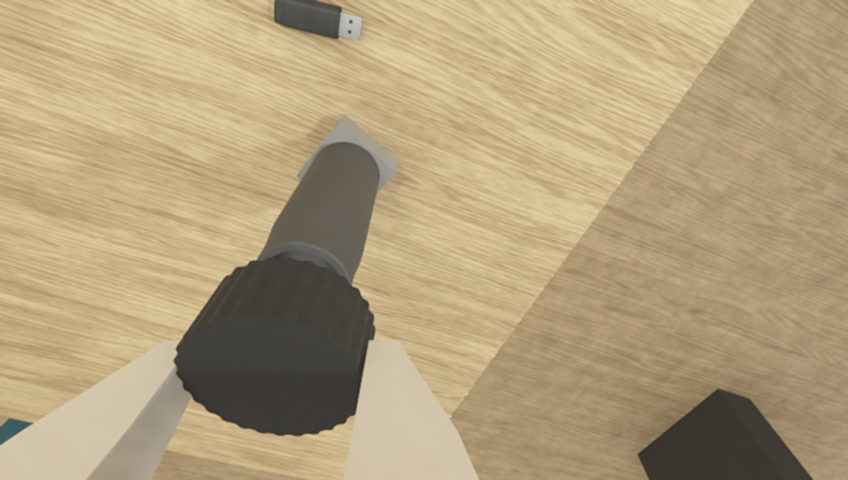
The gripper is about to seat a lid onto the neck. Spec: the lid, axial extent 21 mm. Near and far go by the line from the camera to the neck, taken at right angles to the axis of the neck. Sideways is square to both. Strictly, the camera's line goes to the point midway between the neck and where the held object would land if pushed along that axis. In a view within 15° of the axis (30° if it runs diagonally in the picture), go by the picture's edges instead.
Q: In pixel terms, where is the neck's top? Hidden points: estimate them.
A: [301, 283]
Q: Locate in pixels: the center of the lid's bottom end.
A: [296, 321]
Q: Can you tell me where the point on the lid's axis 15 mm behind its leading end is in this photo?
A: [279, 362]
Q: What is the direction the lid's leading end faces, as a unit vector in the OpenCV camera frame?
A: [0.03, -0.55, 0.84]
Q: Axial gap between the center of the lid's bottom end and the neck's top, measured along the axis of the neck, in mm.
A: 44.2 mm
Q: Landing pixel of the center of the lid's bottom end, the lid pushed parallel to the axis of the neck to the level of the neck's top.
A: [326, 240]
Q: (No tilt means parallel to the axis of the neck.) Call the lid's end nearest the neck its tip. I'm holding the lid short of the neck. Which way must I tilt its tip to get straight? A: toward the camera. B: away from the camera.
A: B
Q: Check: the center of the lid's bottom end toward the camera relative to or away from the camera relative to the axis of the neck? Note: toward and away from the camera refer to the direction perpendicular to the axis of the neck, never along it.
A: Toward
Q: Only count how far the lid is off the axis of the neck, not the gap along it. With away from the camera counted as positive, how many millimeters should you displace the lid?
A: 24.6 mm
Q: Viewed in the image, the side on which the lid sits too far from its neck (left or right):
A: Right
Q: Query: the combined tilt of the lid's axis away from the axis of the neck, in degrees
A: 1.8 degrees
